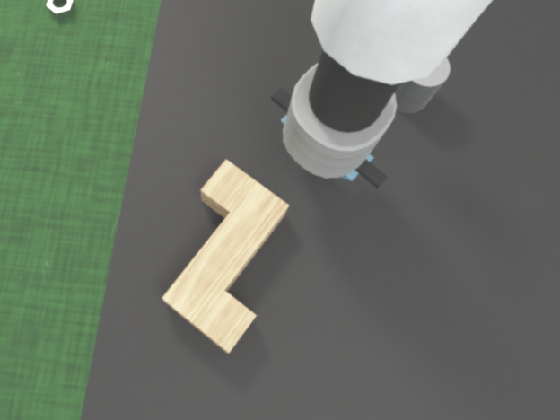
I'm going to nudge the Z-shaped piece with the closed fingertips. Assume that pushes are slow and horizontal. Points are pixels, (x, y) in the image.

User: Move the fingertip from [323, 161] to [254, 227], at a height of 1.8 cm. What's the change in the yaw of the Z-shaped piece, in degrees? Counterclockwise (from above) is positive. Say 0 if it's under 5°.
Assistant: 0
